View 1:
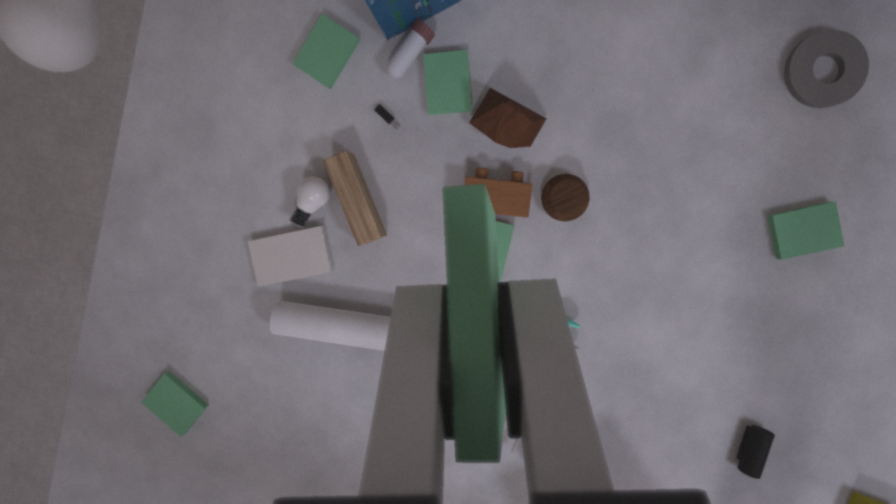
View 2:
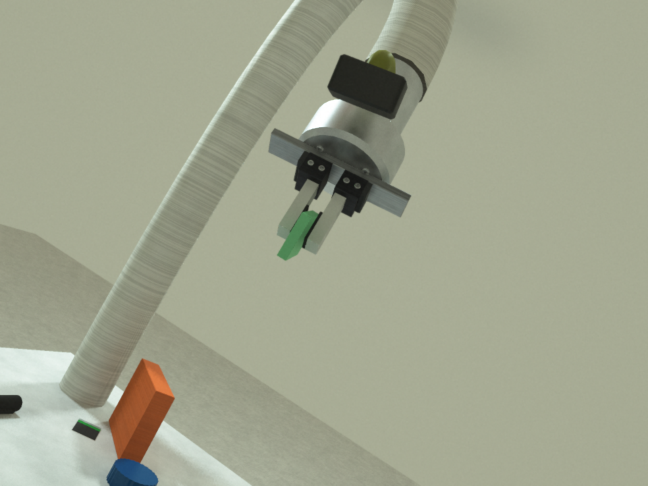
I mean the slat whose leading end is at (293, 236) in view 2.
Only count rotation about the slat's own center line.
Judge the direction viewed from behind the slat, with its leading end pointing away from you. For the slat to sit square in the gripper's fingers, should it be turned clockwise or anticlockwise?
clockwise
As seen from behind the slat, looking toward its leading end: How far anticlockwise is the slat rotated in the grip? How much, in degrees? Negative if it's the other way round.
5
